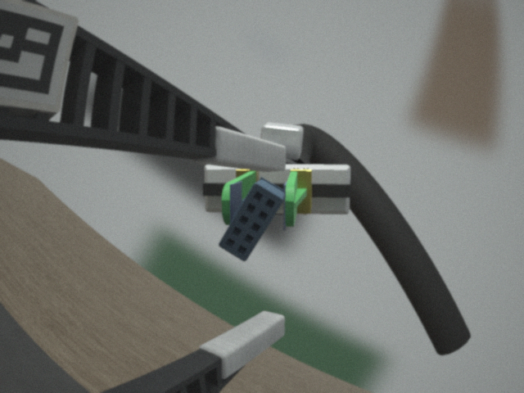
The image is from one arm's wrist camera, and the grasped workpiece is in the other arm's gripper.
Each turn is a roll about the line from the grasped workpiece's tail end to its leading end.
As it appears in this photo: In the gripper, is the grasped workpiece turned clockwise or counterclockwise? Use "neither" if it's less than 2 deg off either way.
Clockwise
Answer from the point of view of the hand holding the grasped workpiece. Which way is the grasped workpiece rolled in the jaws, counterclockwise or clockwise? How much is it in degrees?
31 deg counterclockwise
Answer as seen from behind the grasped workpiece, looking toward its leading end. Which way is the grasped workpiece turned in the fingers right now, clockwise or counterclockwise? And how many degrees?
31 deg counterclockwise
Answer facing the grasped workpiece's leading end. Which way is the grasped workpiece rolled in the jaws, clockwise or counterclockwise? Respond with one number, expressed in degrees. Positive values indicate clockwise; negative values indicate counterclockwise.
31
